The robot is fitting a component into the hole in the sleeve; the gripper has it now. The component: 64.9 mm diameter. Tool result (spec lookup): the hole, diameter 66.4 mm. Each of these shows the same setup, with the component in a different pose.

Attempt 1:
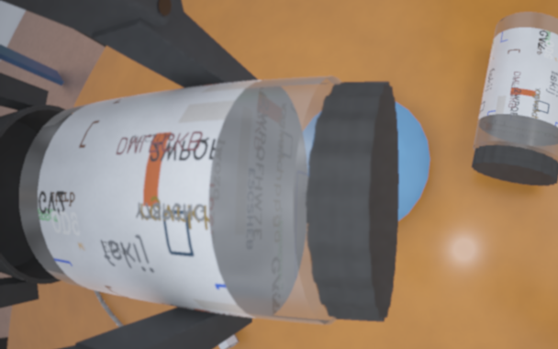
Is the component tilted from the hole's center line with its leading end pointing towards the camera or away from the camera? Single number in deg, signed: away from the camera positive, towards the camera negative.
0
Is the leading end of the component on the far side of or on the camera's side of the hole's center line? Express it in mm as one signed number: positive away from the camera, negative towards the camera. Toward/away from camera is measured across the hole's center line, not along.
2.9
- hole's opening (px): (49, 194)

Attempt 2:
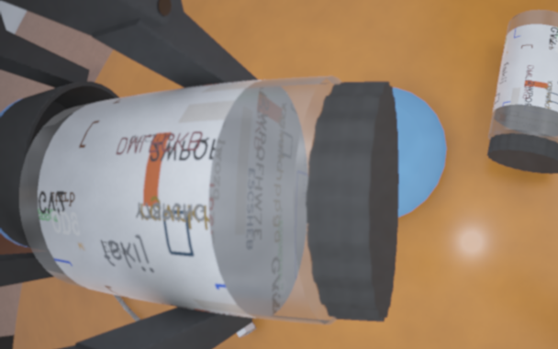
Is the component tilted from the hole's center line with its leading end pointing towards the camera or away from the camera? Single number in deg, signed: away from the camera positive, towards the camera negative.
0
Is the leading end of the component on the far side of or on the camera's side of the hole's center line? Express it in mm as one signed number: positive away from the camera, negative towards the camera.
-11.1
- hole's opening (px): (90, 168)

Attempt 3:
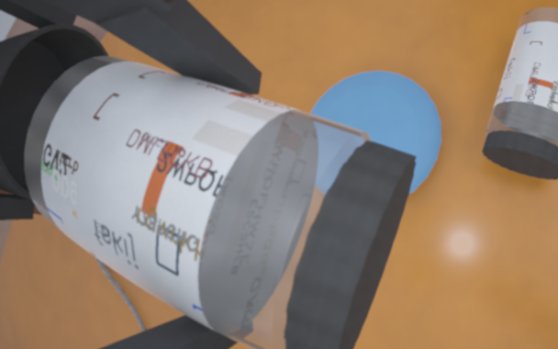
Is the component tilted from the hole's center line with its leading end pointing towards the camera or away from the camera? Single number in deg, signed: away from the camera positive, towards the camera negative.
1
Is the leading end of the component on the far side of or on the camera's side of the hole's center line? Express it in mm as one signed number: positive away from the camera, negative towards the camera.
2.2
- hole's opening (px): (61, 113)
